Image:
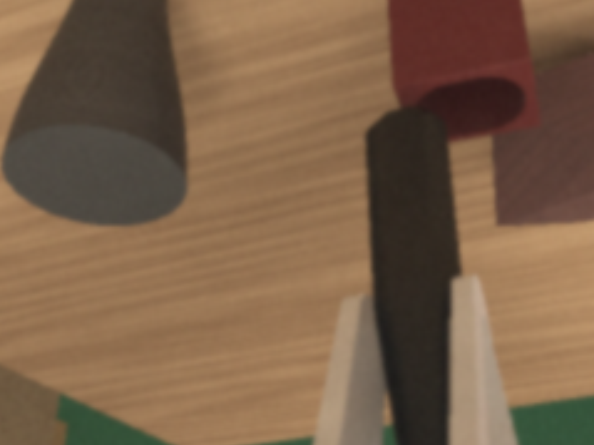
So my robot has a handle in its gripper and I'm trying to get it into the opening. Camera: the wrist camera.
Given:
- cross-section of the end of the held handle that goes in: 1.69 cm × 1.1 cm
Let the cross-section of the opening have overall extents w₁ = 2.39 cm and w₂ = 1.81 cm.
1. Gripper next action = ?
Move the handle 14 mm to the right and 6 mm away from the viewer. Then slide it straight in.

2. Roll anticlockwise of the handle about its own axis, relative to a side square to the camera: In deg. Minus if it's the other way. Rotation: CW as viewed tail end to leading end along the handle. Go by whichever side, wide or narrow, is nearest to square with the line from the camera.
12.0
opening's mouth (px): (469, 108)
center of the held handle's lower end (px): (404, 117)
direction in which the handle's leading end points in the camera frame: [-0.04, -0.88, 0.48]
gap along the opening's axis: 6 mm
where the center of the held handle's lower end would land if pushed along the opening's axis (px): (403, 95)
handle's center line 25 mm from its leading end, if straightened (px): (411, 222)
